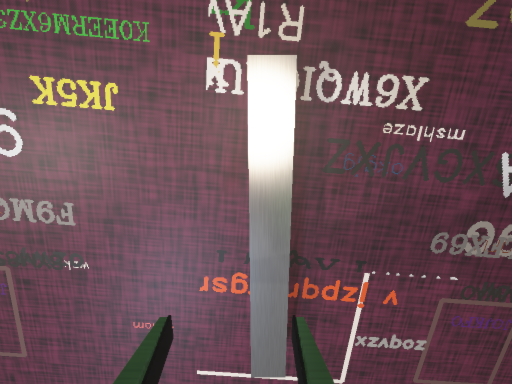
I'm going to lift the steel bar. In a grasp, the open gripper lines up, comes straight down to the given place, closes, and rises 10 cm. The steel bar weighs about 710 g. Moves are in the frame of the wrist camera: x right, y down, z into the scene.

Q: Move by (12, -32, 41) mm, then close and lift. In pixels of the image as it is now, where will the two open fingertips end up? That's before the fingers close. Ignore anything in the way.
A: (214, 234) and (304, 234)

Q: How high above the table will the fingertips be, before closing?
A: 11 mm

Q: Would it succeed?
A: Yes
